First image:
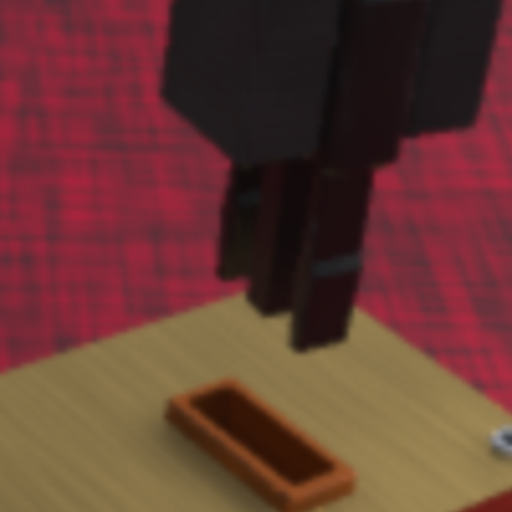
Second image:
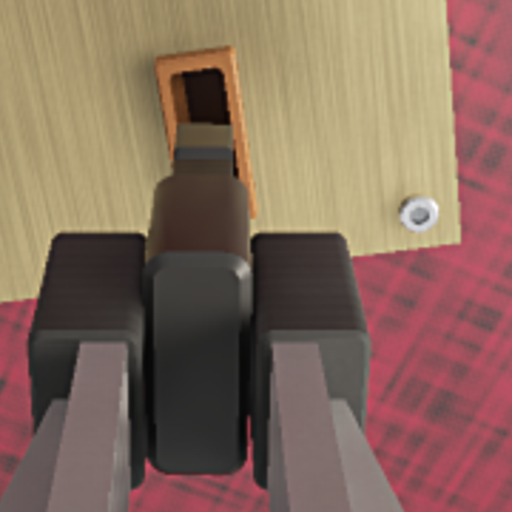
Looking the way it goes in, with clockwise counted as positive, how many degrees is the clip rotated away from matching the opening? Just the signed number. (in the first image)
+9
